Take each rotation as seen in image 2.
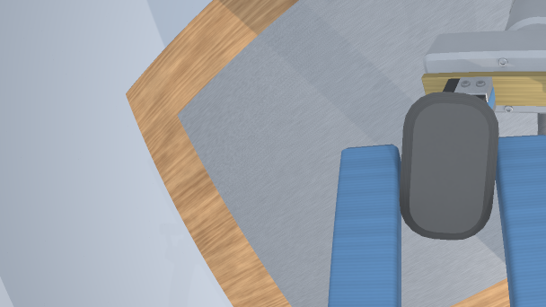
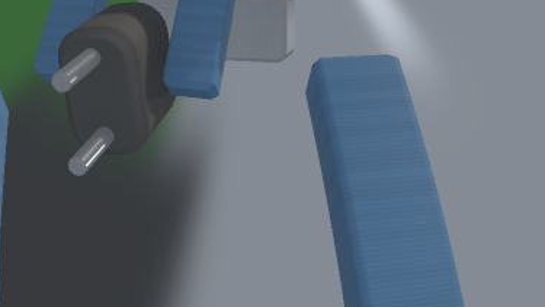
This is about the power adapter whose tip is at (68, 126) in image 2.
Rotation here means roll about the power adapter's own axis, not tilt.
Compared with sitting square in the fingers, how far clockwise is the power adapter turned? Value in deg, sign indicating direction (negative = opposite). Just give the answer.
-8
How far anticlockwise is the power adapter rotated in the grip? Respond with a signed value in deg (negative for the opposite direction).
8
